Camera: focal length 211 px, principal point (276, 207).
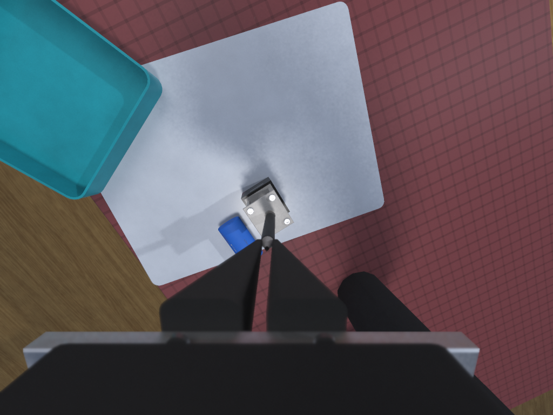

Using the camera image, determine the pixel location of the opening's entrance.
(270, 215)

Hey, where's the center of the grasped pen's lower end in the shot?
(270, 215)

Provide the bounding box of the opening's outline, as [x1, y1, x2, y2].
[264, 210, 275, 220]

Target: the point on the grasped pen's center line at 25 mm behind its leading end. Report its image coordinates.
(269, 222)

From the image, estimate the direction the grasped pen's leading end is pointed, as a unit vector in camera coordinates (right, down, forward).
[0.00, -0.21, 0.98]

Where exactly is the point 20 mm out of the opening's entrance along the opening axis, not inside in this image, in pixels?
(271, 221)

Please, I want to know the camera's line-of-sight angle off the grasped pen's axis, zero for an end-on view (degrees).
14.2

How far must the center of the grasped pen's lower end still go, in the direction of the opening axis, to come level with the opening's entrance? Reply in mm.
Can't tell exactly from this far: probably 0 to 11 mm. A closer look would help.

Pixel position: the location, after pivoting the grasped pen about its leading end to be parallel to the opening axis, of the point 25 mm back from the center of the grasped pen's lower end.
(273, 223)

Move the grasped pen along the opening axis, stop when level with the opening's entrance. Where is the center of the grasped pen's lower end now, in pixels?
(270, 214)

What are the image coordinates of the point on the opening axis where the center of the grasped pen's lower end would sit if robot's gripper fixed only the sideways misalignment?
(270, 216)

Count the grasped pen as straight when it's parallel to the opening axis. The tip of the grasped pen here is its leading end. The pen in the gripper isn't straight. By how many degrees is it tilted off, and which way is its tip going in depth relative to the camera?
4.0°, tip away from the camera

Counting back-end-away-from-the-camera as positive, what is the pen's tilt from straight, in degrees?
-4.0 degrees

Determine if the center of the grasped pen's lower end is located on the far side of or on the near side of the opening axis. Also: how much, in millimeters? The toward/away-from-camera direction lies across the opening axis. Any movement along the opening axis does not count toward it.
1 mm to the near side

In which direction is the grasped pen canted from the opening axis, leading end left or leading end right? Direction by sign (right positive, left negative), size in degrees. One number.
5.6

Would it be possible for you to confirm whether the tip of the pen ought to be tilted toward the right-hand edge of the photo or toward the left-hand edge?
It ought to be tilted toward the left-hand edge.
